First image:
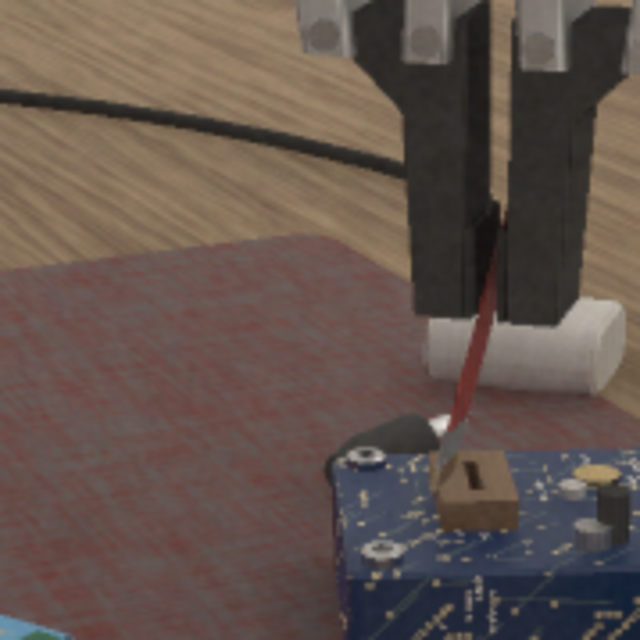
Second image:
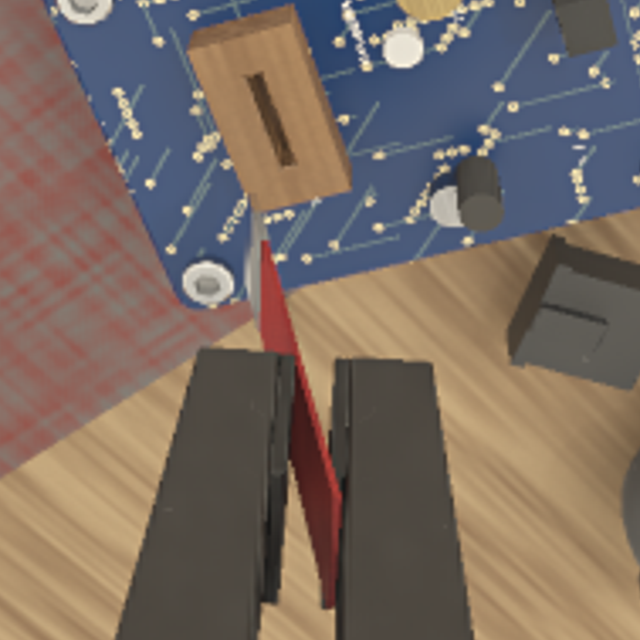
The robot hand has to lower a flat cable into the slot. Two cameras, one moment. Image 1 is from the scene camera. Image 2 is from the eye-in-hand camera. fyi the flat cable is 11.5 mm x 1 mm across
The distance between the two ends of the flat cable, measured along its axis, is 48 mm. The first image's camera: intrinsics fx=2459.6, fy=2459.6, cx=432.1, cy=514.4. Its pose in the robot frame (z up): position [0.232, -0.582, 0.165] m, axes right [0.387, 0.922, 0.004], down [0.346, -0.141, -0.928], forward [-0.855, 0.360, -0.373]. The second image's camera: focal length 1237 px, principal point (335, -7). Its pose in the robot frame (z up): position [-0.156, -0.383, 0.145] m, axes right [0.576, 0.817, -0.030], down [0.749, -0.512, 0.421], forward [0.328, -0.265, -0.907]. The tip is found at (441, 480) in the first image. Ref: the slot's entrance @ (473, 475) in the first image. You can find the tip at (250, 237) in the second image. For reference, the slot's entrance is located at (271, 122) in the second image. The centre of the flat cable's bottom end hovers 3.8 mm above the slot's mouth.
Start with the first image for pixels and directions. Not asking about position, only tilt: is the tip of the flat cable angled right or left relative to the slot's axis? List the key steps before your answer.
Tip at (441, 480)
30 mm back along its center line: (490, 299)
If it were straight, that would be at (442, 294)
The difference has a component of 48.0 px right
At about 6.66 px/mm, that's 48.0 / 6.66 = 7.2 mm
Its tail end leans asin(7.2 / 30) = 14° that way, so its tip points left
So: Left

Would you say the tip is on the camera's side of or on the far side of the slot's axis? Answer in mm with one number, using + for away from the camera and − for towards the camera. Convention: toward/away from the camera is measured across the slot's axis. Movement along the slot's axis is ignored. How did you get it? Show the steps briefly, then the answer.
The first image: tip at (441, 480), slot at (473, 475)
The second image: tip at (250, 237), slot at (271, 122)
Let g be the gap along the axis, d the offset away from the first image's camera, and s the offset to the right in the first image
s ≈ -5.0 mm
In the first image it looks -0.9 mm out along the axis: 0.93 g + 0.36 d = -0.9
In the second image it looks 13.3 mm out along the axis: 0.52 g - 0.8 d - 0.3 s = 13.3
Solving: g = 3.8 mm, d = -12.3 mm
So: -12.3

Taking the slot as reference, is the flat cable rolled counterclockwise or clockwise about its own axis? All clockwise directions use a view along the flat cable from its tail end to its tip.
Clockwise

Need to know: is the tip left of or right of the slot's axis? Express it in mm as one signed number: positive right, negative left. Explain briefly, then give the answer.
Tip at (441, 480), slot at (473, 475)
Gap along the axis ≈ 3.8 mm
Pushed straight in, it lands at (441, 503)
Its miss has a component of 31.6 px left
Scale that way ≈ 6.35 px/mm
Offset = 31.6 / 6.35 = 5.0 mm
So: -5.0
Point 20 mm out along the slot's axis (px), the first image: (474, 356)
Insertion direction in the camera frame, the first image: [0.00, 0.93, 0.37]
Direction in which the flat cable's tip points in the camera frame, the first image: [-0.24, 0.91, 0.35]
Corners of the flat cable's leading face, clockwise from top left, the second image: (247, 193), (256, 192), (253, 279), (245, 280)
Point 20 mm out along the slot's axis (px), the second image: (255, 226)
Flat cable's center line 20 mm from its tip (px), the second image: (278, 342)
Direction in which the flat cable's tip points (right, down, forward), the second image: [-0.20, -0.35, 0.91]
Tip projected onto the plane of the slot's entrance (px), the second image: (253, 217)
